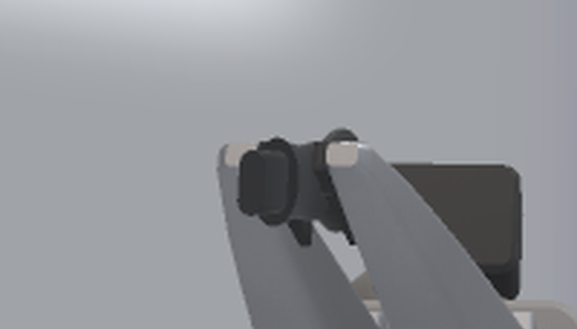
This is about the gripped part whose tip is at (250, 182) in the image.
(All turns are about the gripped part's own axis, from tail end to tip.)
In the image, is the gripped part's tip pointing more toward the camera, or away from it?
Toward
